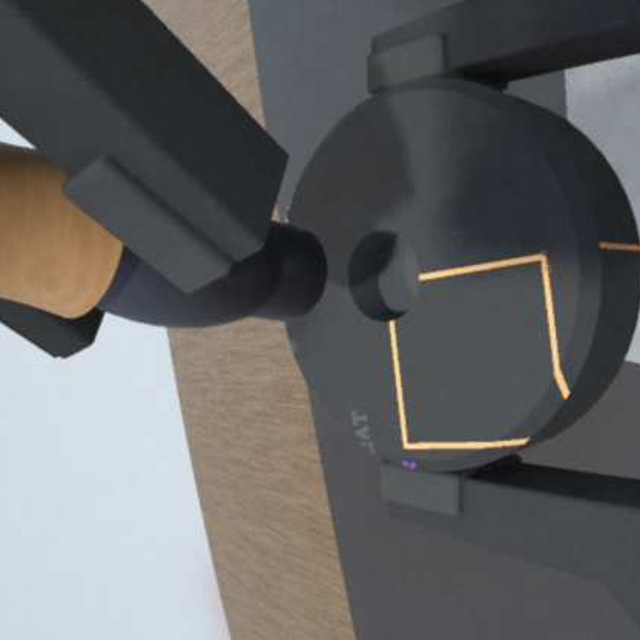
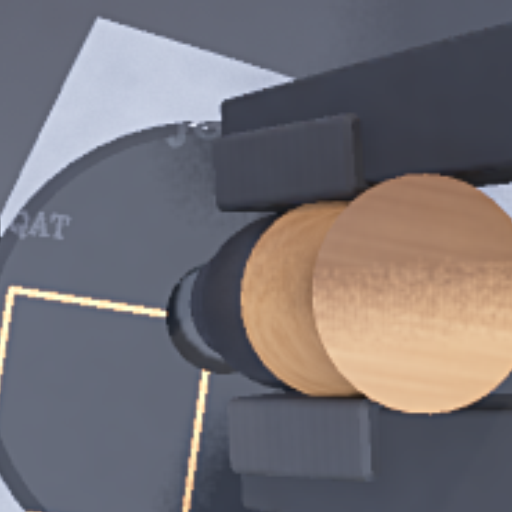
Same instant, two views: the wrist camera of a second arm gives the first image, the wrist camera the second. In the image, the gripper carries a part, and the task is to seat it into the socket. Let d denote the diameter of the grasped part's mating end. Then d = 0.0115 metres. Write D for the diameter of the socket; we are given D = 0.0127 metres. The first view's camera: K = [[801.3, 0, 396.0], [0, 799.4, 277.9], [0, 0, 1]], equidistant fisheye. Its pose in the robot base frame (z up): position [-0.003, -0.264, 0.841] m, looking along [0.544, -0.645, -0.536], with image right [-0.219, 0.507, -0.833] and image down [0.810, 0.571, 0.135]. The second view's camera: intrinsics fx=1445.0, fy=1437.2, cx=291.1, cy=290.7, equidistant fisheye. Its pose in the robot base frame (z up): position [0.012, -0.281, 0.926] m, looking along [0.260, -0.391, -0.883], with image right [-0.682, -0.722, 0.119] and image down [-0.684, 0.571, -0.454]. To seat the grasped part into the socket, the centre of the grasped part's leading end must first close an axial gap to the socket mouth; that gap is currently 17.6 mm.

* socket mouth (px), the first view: (382, 276)
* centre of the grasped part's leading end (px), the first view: (292, 274)
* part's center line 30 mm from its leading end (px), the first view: (81, 235)
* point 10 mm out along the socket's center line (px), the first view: (332, 276)
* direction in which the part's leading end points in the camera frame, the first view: [0.57, 0.12, 0.82]
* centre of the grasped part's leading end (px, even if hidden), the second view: (246, 303)
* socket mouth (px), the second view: (223, 316)
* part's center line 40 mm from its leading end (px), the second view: (378, 296)
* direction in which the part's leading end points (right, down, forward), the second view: [-0.27, 0.02, 0.96]
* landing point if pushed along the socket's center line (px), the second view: (225, 321)
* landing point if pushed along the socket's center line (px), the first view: (384, 273)

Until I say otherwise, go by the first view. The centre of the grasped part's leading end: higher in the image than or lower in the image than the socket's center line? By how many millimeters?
0 mm

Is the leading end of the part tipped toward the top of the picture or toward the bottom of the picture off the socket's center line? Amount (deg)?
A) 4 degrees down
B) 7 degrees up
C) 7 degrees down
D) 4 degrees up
C

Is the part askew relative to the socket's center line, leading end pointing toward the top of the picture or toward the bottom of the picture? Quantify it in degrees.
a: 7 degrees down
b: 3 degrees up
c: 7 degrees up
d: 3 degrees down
a

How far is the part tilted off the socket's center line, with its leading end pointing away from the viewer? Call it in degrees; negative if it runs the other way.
3

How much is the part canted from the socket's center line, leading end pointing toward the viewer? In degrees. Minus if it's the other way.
-3
